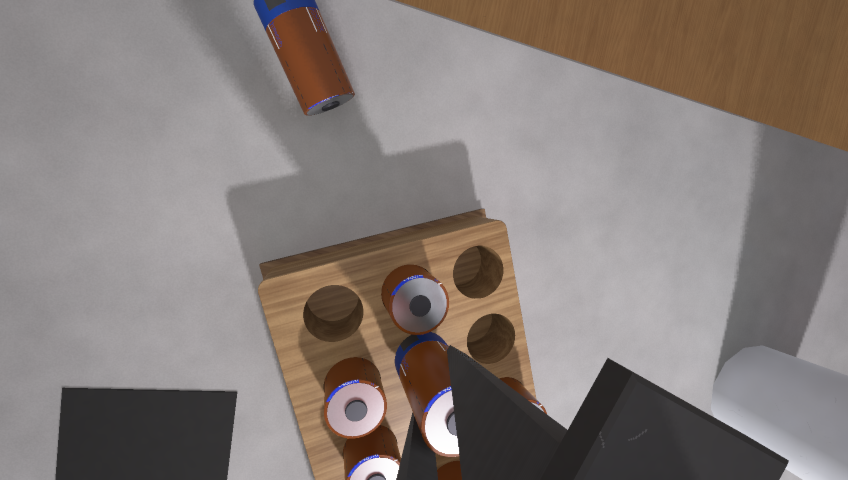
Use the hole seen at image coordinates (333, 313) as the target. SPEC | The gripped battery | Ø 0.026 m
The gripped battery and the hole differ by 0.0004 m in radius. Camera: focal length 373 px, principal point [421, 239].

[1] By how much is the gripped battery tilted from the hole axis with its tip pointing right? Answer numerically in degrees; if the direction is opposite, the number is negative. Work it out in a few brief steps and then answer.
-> Tip at [422, 358]
30 mm back along its center line: [441, 391]
If it were straight, that would be at [441, 391]
The difference has a component of 0.4 px right
At about 2.59 px/mm, that's 0.4 / 2.59 = 0.2 mm
Its tail end leans asin(0.2 / 30) = 0° that way
=> 0

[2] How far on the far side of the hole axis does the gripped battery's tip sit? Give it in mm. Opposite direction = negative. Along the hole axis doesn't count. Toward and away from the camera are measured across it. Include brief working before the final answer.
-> Tip at [422, 358], hole at [333, 313]
Gap along the axis ≈ 8.8 mm
Pushed straight in, it lands at [417, 350]
Its miss has a component of 64.5 px away from the camera
Scale that way ≈ 2.01 px/mm
Offset = 64.5 / 2.01 = 32.1 mm
=> 32.1

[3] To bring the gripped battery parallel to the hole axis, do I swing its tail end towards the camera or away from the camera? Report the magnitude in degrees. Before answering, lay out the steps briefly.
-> If it were straight, the gripped battery would be seen about 28° from end-on
It's seen about 28° from end-on
Its tail end leans 28 - 28 = 0°
=> 0 degrees

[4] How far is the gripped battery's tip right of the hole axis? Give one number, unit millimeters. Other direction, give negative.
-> 30.9
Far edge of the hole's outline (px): [343, 339]
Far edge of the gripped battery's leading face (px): [430, 382]
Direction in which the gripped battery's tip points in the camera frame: [-0.24, -0.12, 0.96]
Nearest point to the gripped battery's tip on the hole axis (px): [334, 320]
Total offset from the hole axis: 44.6 mm
